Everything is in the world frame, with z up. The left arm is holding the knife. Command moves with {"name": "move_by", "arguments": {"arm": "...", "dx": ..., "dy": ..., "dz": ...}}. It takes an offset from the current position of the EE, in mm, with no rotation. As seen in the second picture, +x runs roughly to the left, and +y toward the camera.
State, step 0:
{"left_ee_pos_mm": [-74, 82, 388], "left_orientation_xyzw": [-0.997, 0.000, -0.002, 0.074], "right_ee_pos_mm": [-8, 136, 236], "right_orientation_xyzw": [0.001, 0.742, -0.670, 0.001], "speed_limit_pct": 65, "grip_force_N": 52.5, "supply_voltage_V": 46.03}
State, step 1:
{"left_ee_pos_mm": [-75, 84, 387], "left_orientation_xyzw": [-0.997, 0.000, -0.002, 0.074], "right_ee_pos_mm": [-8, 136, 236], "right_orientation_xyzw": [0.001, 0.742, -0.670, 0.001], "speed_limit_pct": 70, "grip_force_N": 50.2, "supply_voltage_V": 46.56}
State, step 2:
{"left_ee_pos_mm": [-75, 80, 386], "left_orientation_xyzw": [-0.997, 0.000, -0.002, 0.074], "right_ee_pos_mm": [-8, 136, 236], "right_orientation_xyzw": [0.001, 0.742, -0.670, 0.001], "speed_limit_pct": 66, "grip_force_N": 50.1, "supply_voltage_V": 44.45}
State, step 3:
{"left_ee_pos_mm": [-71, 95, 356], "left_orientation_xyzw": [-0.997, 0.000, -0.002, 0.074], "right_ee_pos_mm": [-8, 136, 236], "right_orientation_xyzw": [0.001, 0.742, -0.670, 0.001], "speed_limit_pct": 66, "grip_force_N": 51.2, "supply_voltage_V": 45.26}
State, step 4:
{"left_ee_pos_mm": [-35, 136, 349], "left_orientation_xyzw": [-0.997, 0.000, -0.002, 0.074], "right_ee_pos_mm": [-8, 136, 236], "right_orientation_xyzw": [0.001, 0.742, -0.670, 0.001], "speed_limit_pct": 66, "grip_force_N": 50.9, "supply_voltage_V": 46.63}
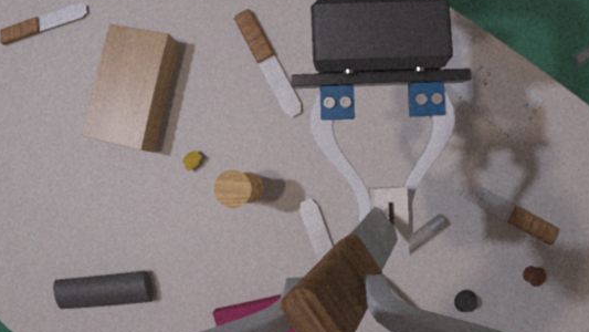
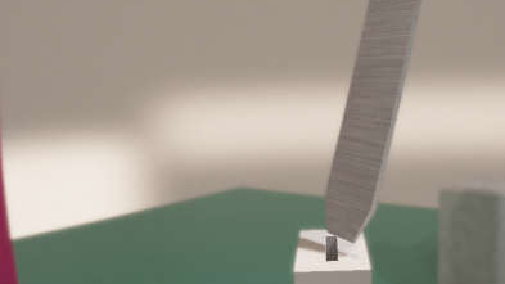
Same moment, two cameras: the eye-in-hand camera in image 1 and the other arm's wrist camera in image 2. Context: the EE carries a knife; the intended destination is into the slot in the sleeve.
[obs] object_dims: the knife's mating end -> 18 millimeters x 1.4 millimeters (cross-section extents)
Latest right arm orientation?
[0.001, 0.742, -0.670, 0.001]
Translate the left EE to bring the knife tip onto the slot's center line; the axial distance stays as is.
{"name": "move_by", "arguments": {"arm": "left", "dx": 2, "dy": -2, "dz": 0}}
